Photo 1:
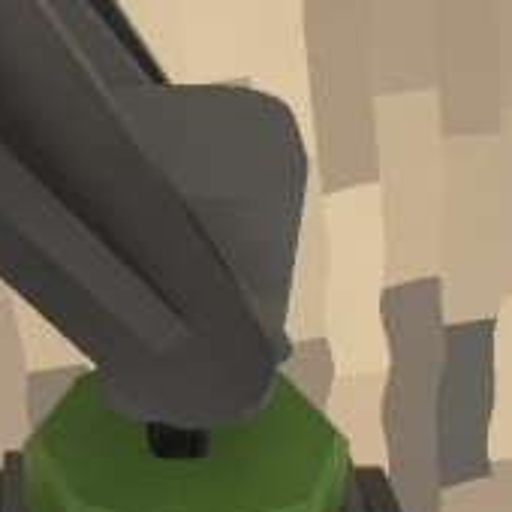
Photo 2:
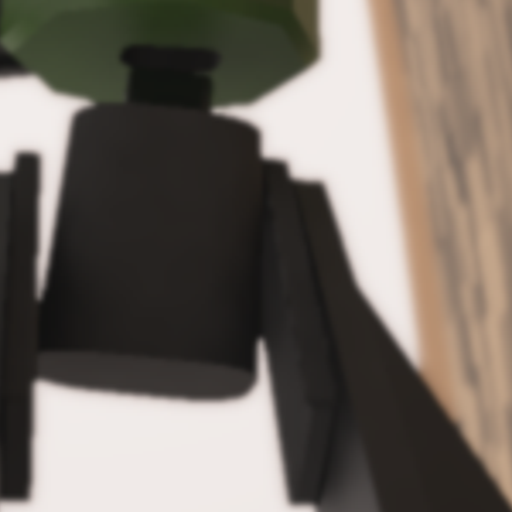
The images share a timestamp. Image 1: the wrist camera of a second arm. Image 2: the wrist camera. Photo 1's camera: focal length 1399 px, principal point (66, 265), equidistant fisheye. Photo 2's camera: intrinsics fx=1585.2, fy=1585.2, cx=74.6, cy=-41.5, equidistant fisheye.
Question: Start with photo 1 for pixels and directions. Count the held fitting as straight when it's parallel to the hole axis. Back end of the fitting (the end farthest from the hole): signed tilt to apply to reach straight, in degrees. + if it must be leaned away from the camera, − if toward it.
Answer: 3°
